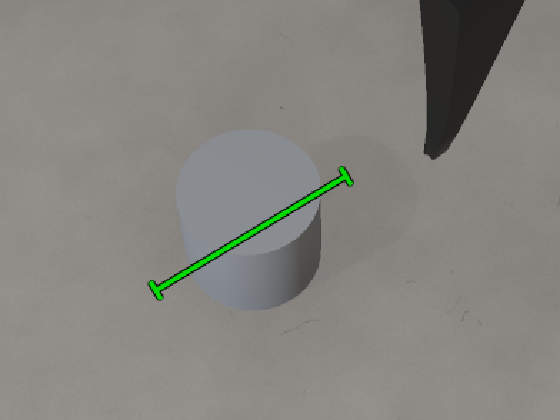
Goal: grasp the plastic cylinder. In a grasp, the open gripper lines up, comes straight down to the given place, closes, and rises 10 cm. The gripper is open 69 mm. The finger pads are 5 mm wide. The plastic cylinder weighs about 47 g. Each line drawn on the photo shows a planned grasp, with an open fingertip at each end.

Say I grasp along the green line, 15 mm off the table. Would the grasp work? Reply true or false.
true
